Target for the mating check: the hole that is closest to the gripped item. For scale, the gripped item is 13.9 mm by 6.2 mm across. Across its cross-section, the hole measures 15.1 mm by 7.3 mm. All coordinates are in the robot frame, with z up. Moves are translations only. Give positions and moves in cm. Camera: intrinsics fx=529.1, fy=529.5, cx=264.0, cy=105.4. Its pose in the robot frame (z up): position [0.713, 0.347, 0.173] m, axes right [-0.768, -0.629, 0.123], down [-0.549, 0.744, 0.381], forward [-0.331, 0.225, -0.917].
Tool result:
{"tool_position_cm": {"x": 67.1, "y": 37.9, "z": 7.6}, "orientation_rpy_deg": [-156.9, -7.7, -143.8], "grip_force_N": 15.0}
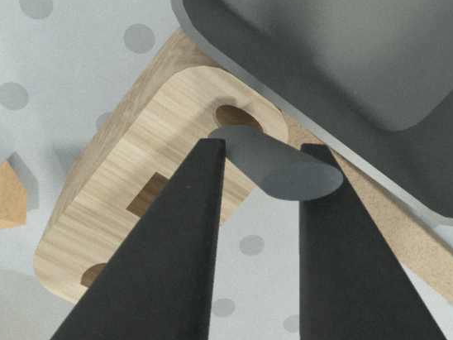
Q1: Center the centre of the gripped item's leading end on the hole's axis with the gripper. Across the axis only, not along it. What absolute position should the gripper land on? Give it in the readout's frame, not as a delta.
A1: {"x": 67.0, "y": 37.7, "z": 7.6}
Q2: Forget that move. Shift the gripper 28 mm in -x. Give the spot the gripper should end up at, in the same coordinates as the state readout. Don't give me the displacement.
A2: {"x": 64.3, "y": 37.9, "z": 7.6}
